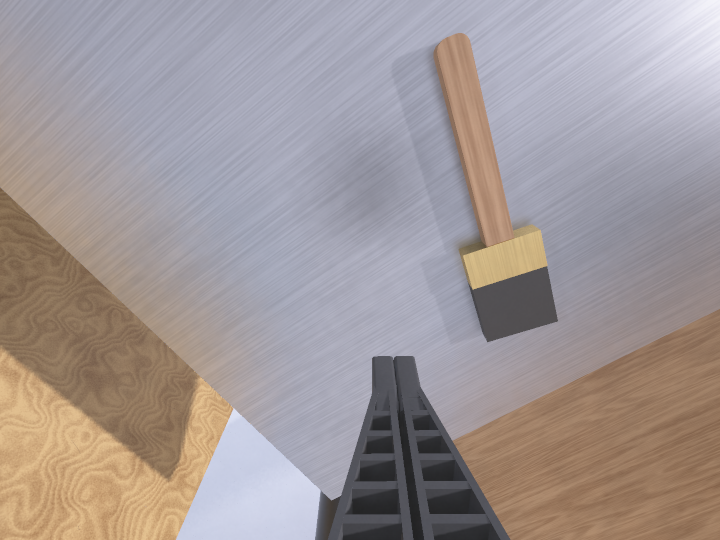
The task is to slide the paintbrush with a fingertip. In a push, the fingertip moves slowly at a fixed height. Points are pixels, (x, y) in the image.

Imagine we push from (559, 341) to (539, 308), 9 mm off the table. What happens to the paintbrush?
It slides along with almost no turn.
